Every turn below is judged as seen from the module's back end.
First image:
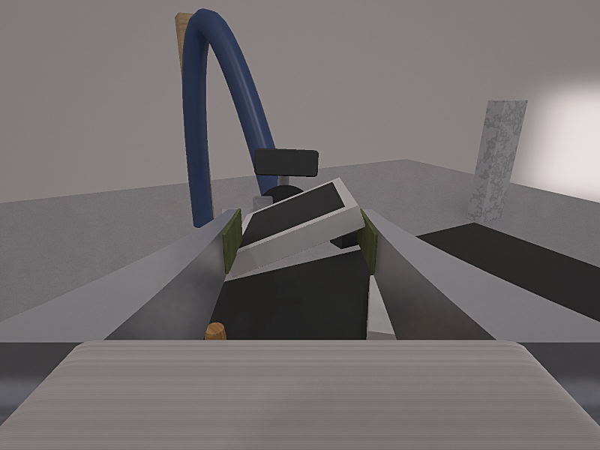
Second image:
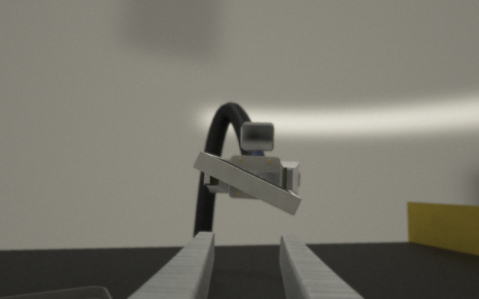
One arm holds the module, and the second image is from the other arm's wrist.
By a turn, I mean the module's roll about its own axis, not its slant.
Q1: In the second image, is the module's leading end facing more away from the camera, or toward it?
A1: Toward
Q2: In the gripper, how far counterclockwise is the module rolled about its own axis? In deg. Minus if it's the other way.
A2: 22
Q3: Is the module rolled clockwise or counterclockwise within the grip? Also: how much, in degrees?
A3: Counterclockwise, 22 degrees
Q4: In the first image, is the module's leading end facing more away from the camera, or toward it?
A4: Away
